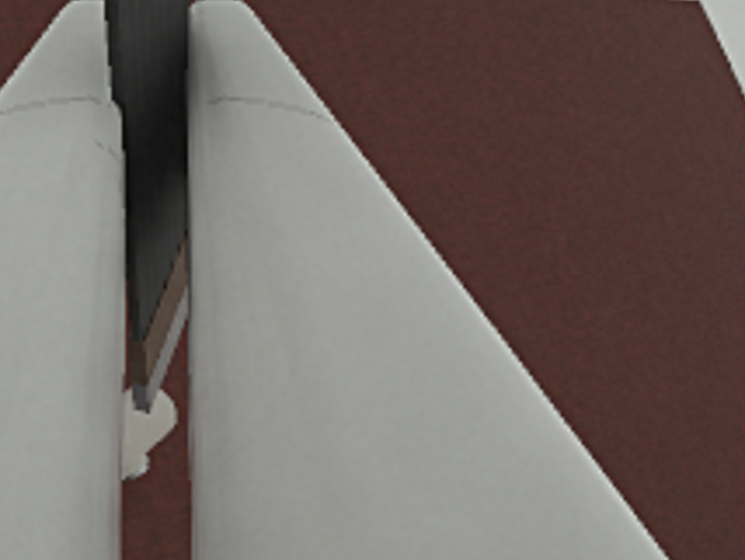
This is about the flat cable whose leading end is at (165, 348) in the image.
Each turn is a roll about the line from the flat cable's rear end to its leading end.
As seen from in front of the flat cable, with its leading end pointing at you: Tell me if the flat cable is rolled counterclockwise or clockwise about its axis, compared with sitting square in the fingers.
Counterclockwise
